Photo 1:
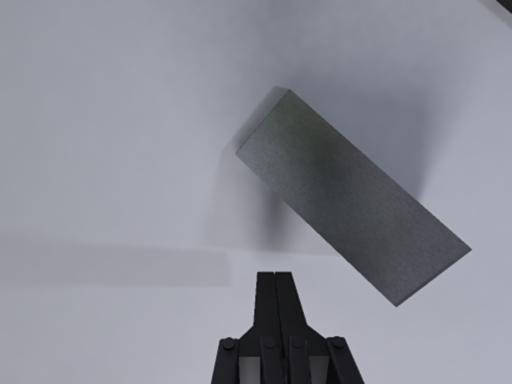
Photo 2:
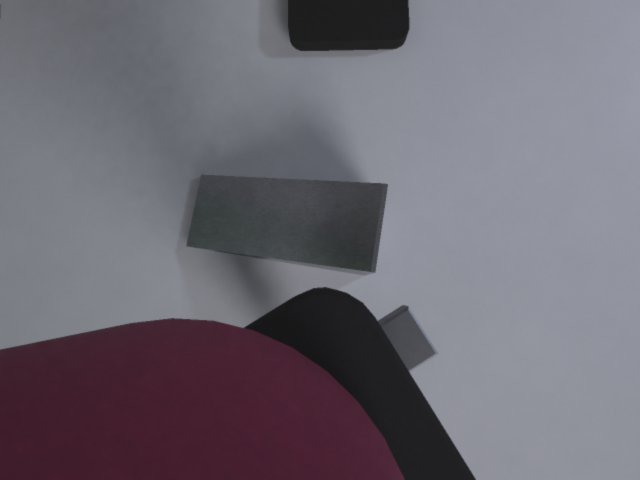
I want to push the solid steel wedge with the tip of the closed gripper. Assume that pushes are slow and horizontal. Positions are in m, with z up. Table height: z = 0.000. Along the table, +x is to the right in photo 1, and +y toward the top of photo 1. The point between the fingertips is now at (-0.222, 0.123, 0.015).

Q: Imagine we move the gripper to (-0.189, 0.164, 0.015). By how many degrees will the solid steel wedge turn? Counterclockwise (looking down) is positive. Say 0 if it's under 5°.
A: 0
